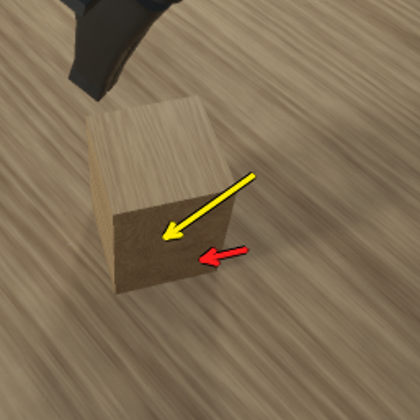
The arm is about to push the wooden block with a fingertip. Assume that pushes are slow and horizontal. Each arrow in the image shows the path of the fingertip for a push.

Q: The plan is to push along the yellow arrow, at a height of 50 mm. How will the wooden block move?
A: It slides, and turns clockwise by about 45° (seen from above).
